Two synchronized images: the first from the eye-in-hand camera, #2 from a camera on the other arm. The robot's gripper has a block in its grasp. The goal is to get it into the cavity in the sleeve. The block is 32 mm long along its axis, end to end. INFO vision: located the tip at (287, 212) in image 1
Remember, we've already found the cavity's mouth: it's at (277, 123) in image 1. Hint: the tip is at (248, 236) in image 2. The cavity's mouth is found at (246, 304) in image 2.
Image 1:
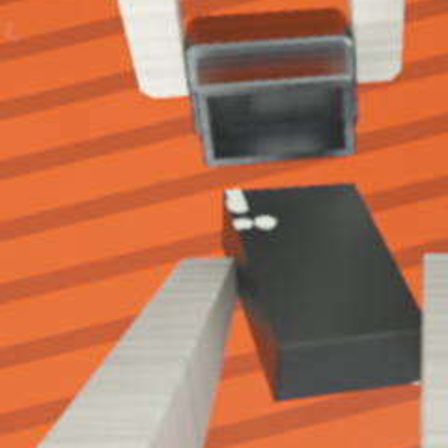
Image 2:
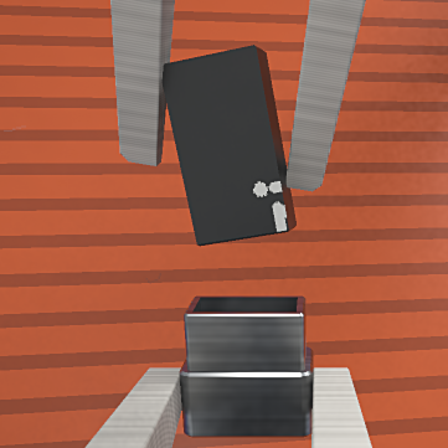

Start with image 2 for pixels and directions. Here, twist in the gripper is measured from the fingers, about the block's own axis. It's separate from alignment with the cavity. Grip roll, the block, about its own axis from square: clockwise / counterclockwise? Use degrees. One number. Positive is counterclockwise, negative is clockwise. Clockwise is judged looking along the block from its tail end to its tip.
-9.3
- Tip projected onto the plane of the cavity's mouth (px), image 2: (250, 293)
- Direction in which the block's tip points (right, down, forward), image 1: [-0.34, -0.59, 0.73]
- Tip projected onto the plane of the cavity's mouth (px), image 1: (282, 173)

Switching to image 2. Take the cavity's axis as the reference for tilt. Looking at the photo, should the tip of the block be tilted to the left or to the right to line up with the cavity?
To the left.

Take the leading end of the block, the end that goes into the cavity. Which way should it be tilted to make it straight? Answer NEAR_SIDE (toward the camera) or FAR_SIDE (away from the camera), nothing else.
FAR_SIDE

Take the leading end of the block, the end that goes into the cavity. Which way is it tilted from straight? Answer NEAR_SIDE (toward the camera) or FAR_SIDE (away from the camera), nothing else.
NEAR_SIDE
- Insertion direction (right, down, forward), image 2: [0.00, 0.93, 0.37]
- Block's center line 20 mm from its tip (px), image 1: (325, 301)
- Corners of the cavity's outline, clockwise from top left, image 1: (205, 96), (342, 86), (346, 148), (213, 159)
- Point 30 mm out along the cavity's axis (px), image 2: (240, 136)
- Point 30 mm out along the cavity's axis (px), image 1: (290, 232)
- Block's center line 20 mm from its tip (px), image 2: (227, 128)

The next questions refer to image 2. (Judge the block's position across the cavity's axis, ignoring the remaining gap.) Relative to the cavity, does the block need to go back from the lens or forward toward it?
Forward toward the lens, 7.9 mm.

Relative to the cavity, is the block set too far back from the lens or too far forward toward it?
Too far back from the lens, 7.9 mm.
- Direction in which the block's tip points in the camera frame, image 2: [0.17, 0.95, 0.27]

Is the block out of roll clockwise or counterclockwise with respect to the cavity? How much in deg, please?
7.5° clockwise

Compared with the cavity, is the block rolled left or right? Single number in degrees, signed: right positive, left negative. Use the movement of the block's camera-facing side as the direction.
-7.5

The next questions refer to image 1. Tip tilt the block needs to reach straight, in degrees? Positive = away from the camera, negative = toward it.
+5.6°
